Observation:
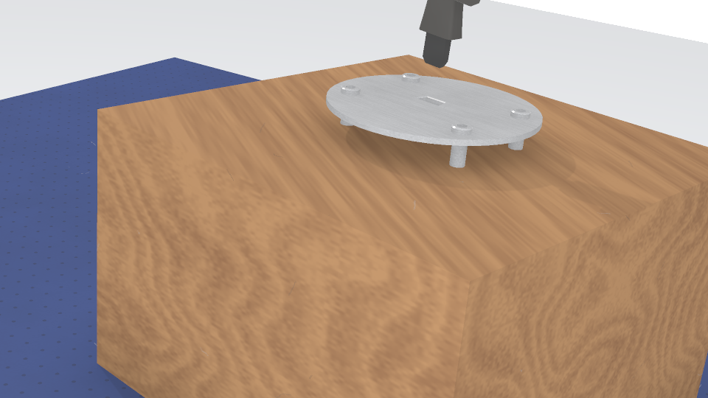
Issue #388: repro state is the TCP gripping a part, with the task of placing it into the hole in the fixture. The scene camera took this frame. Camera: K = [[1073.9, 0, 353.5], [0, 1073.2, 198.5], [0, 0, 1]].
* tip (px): (435, 64)

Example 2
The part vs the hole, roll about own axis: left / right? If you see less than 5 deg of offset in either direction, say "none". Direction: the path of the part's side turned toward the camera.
none
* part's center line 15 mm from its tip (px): (442, 22)

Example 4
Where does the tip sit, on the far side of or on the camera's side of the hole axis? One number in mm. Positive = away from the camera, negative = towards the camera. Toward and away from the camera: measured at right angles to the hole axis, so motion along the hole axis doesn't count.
3.6

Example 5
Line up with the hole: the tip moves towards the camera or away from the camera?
towards
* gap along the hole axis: 11.7 mm

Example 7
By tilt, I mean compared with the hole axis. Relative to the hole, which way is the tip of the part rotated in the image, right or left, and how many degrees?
Left, 2 degrees

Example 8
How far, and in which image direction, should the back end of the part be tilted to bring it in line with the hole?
2° to the left
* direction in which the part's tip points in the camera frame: [-0.13, 0.91, 0.40]
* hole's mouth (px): (431, 100)

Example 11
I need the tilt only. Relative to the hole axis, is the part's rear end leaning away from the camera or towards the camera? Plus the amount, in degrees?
2 deg towards
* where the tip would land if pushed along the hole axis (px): (431, 97)
